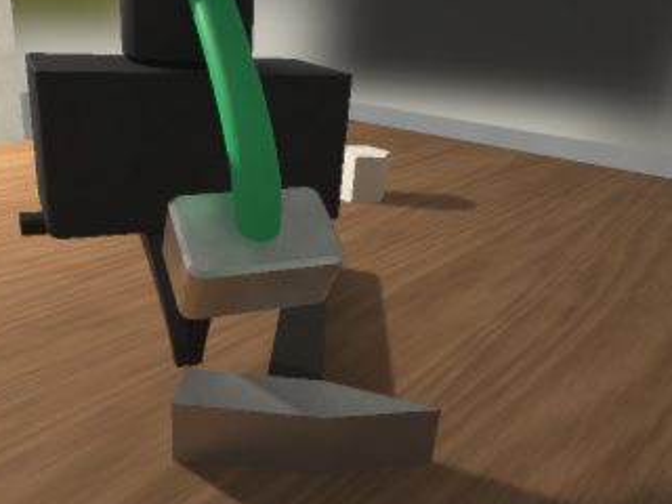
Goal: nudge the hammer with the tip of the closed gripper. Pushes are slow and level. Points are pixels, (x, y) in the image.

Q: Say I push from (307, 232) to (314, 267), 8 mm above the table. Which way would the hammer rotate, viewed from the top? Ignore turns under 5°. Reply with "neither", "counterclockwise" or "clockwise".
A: neither
